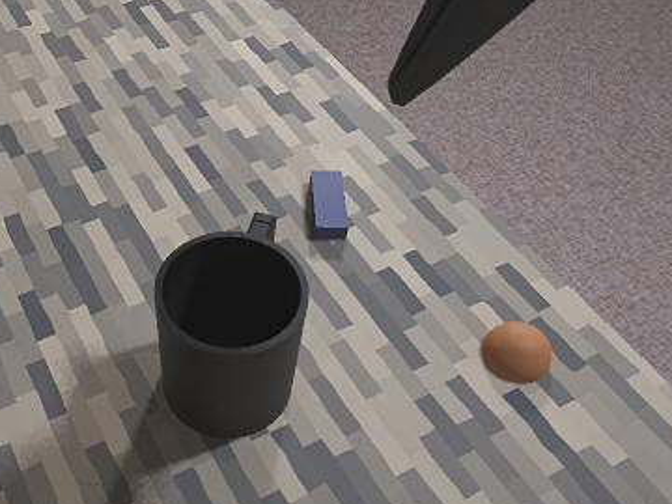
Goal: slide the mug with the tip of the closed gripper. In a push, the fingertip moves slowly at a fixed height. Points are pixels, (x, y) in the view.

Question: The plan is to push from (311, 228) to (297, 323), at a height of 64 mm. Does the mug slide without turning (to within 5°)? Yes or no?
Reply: No
